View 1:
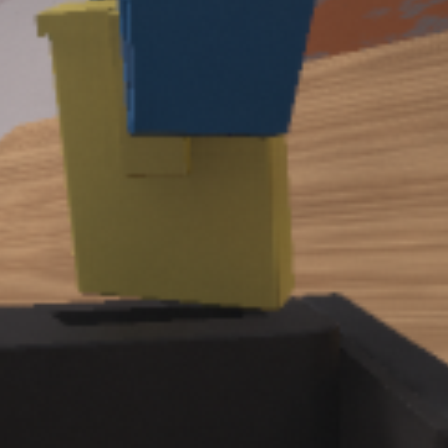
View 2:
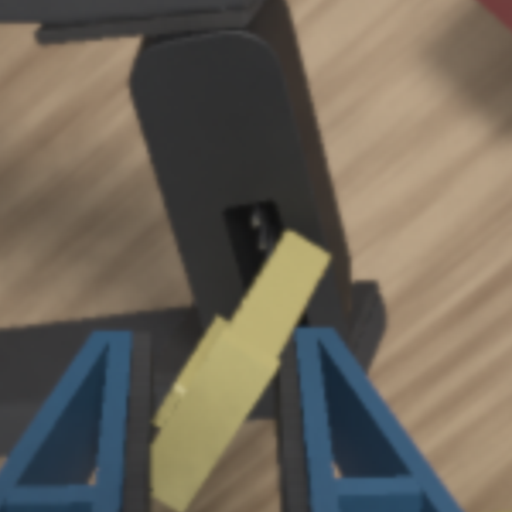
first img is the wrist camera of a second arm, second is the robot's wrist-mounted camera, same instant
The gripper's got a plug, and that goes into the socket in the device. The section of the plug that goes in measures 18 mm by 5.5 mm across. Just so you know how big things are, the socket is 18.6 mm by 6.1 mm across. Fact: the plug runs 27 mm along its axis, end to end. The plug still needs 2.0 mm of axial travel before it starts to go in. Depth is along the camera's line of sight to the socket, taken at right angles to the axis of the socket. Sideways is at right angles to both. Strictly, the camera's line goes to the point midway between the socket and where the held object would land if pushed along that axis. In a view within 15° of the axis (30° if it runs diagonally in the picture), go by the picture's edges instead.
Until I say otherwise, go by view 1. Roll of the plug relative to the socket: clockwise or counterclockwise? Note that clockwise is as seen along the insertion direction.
Clockwise
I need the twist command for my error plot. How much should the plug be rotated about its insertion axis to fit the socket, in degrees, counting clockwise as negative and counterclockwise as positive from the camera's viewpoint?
41°
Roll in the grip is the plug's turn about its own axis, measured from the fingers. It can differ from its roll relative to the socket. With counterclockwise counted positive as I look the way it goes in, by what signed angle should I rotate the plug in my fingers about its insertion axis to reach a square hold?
28°
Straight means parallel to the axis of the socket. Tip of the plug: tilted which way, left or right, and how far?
4° to the right
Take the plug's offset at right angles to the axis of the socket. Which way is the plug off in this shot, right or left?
It's off to the right.
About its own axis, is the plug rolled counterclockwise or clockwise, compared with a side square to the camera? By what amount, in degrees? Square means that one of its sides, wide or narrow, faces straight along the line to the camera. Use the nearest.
Clockwise, 19°
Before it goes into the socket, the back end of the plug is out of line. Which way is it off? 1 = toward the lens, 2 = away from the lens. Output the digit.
1
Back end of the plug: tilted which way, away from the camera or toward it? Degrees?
Toward the camera, 11°
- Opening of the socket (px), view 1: [157, 314]
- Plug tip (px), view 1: [181, 291]
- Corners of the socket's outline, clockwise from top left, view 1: [47, 312], [241, 302], [274, 315], [67, 326]
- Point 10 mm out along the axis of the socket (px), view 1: [155, 206]
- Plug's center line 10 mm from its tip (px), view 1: [173, 188]
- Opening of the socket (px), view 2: [268, 276]
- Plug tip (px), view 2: [271, 303]
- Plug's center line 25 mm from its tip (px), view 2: [206, 417]
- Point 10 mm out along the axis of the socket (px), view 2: [262, 325]
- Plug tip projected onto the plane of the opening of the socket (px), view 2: [272, 293]
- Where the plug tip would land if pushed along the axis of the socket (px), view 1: [182, 313]
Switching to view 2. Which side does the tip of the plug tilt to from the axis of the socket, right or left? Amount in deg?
Right, 11°
